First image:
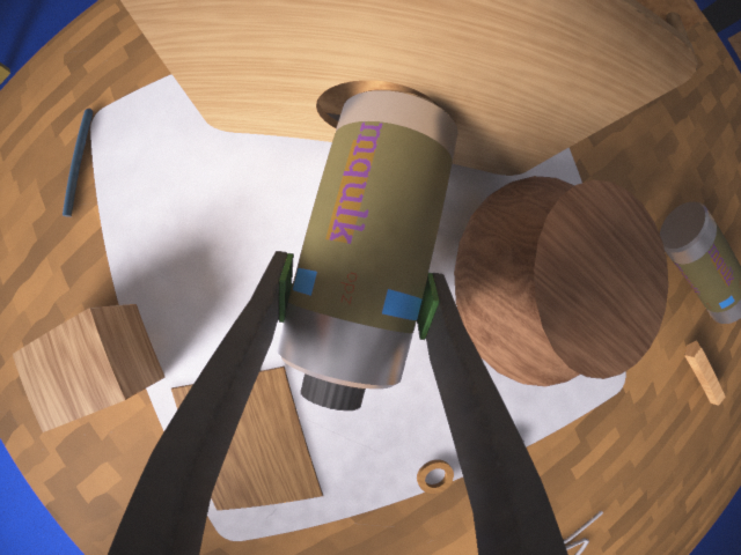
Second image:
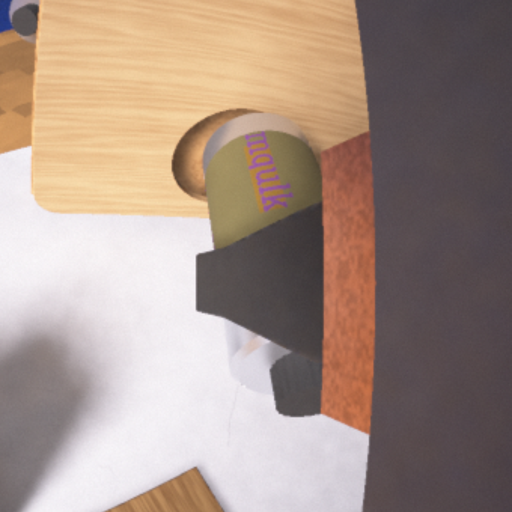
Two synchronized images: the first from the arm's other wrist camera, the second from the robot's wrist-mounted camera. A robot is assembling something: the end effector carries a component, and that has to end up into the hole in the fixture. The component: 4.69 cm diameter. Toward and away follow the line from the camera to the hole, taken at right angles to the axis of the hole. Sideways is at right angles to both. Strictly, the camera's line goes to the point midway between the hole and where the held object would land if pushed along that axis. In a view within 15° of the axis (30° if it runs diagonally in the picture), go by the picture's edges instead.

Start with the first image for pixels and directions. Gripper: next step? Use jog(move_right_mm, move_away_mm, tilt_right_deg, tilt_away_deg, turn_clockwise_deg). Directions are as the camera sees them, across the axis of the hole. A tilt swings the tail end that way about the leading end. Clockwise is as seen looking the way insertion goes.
jog(-8.7, 5.4, 6, 1, 0)
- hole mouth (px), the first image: (380, 115)
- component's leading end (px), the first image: (400, 119)
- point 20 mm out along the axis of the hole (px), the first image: (373, 158)
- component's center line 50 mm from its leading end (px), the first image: (371, 236)
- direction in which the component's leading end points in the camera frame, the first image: [0.24, -0.97, 0.03]
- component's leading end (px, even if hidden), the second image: (255, 155)
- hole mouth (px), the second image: (232, 159)
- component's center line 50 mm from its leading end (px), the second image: (278, 240)
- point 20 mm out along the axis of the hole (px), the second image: (243, 190)
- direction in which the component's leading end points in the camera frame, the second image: [-0.09, -0.79, 0.60]
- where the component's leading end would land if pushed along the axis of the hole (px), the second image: (253, 150)
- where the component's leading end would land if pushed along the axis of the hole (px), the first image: (401, 112)

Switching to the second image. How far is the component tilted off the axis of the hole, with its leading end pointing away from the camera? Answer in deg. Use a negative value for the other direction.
4
